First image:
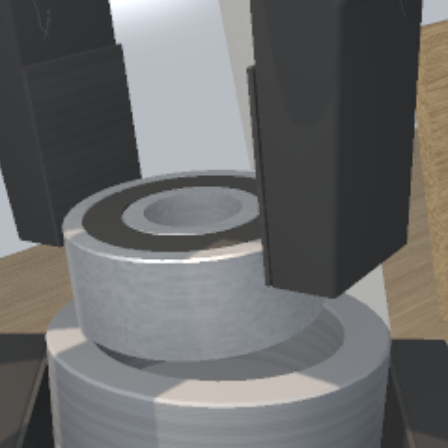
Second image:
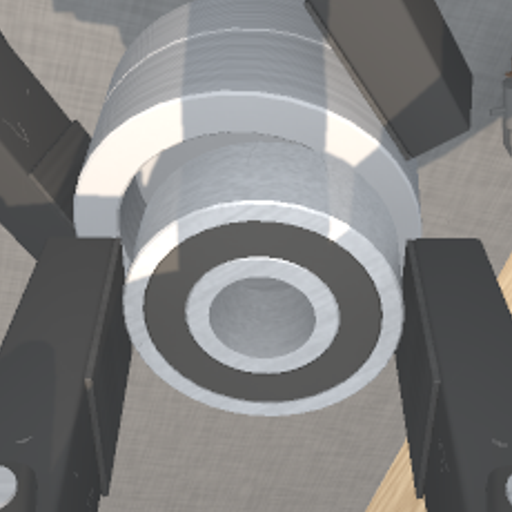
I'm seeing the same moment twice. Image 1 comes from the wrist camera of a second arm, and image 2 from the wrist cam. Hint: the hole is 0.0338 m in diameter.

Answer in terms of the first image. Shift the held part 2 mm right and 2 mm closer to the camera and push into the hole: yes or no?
No. Tilt the held part's rear end 5 deg right and 5 deg farther from the camera, pivoting on its leading end. Then make that move, and push it straight in.
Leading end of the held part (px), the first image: [200, 298]
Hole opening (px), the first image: [218, 323]
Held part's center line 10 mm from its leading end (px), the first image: [194, 229]
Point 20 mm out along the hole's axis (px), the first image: [220, 176]
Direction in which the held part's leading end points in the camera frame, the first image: [0.07, 0.88, 0.47]
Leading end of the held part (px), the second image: [267, 253]
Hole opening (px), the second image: [245, 238]
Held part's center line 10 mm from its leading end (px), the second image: [263, 303]
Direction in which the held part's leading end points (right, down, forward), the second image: [0.06, -0.59, 0.81]
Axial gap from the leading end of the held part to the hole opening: 3 mm
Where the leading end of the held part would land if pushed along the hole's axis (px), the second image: [269, 239]
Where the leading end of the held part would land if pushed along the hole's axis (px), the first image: [200, 318]
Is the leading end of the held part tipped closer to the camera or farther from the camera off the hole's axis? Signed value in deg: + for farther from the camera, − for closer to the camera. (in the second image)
7
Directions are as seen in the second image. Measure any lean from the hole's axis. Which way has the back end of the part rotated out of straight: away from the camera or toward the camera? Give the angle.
Toward the camera, 7°
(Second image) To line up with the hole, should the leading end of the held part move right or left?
Left
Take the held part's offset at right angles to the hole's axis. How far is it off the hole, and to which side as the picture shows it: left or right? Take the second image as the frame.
3 mm to the right
